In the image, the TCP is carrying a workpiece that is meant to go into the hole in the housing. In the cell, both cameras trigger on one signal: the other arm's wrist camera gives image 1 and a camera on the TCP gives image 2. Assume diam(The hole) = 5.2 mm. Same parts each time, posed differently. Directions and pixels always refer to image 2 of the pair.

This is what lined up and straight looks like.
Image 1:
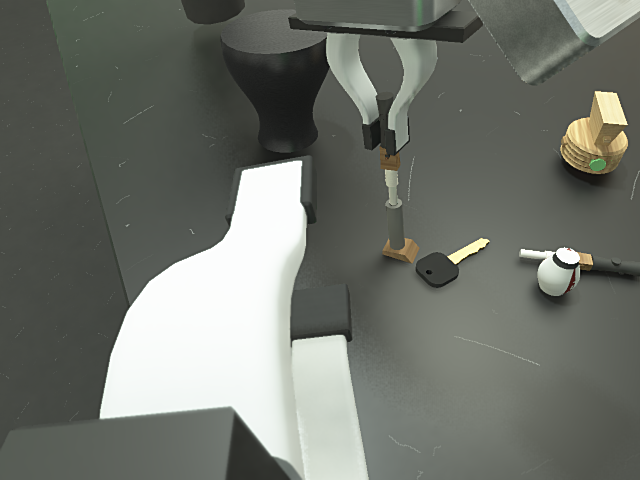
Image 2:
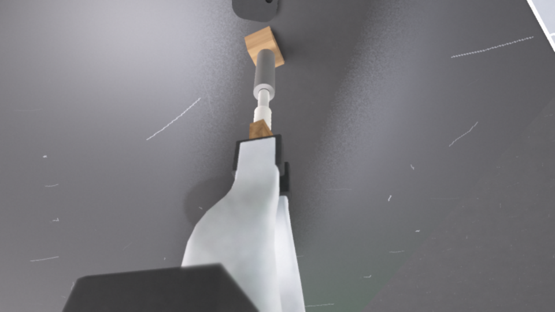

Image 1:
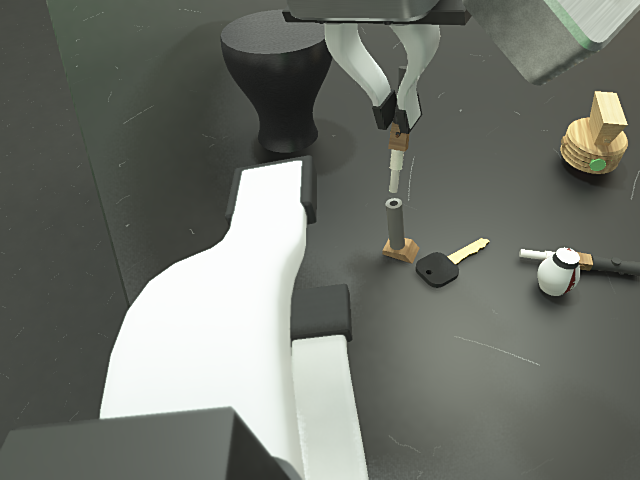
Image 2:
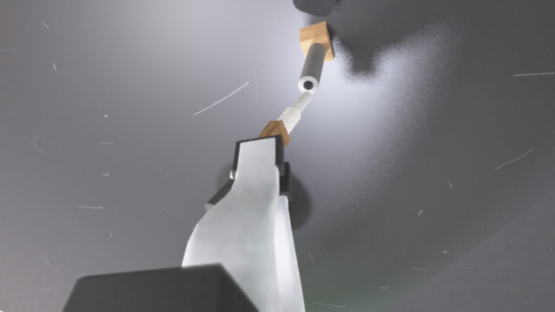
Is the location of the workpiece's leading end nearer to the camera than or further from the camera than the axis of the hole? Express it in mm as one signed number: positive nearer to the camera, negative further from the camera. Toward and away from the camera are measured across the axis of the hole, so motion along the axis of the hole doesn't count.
1.4
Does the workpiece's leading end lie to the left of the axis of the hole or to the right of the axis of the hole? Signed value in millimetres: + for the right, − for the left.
0.7
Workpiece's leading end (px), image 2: x=307, y=95

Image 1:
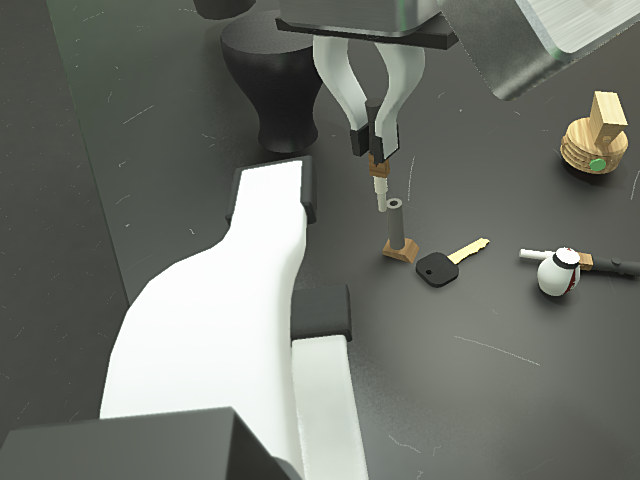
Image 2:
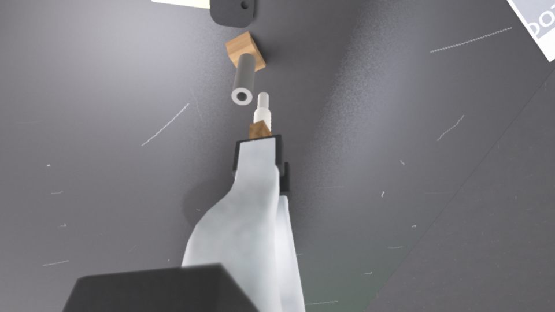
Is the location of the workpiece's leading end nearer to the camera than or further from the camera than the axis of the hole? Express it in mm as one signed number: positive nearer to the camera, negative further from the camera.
3.8
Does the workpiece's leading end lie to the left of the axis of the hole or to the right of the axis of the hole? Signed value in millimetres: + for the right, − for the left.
10.3
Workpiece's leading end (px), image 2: x=263, y=96

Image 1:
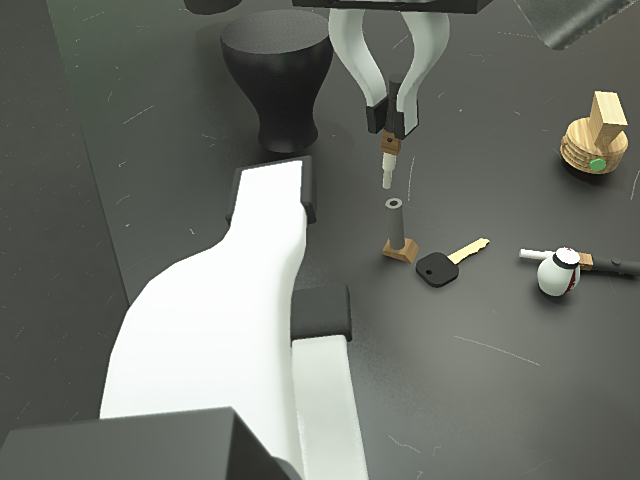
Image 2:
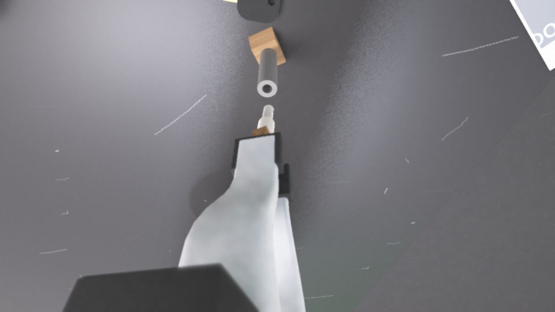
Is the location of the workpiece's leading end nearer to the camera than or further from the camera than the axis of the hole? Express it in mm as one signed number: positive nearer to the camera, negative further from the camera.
-3.9
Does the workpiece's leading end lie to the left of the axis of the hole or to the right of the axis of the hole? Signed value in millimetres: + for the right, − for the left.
1.2
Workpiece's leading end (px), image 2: x=268, y=109

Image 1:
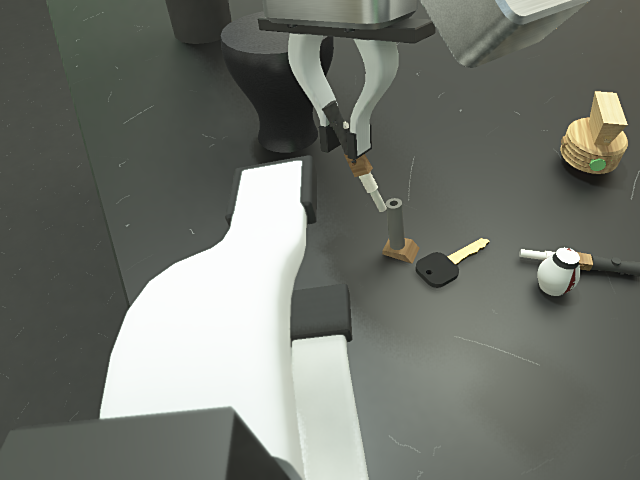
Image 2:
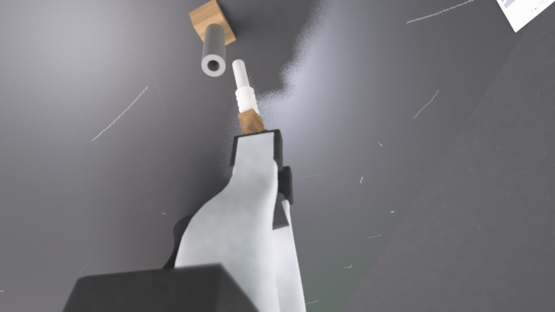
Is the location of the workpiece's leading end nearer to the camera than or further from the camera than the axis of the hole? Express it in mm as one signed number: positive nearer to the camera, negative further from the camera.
2.6
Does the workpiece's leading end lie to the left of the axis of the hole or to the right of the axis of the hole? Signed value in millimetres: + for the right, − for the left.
10.3
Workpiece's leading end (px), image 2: x=238, y=63

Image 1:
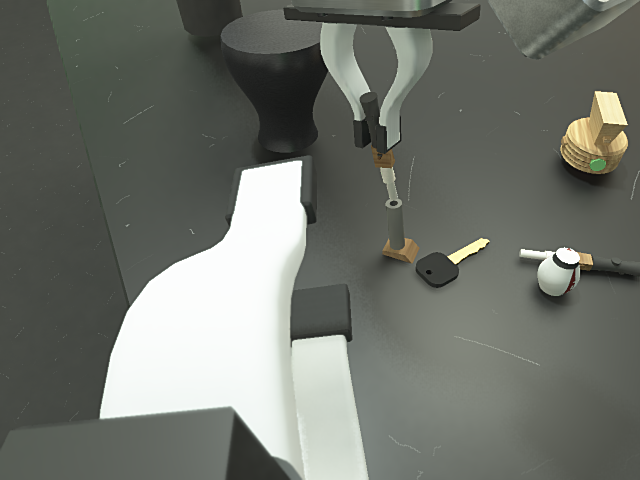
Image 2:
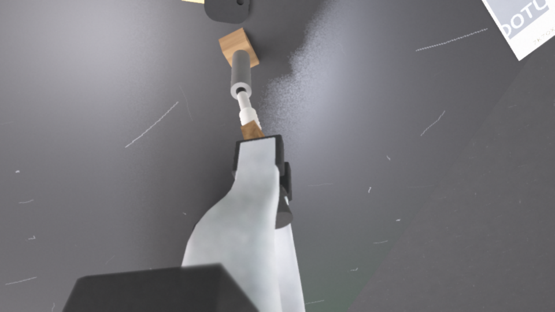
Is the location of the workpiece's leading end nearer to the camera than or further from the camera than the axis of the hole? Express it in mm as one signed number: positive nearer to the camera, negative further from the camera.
1.2
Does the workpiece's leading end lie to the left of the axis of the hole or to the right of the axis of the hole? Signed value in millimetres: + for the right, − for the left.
0.6
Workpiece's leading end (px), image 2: x=242, y=95
